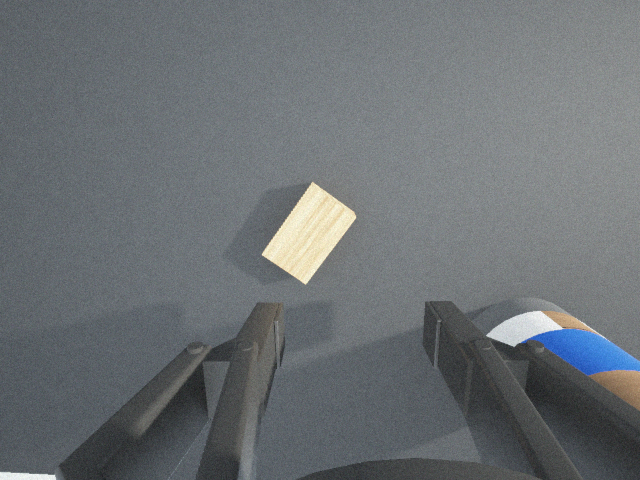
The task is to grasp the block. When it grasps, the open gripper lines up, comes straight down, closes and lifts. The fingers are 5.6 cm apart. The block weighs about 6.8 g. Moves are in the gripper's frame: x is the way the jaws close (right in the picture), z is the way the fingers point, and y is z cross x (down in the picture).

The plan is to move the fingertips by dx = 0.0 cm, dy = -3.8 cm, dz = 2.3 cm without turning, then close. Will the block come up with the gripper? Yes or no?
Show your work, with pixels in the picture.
Open fingertips: [286, 221] and [413, 220]
Their height above the table: 0.8 cm
Way in: a finger hits the block at [285, 245].
Answer: No
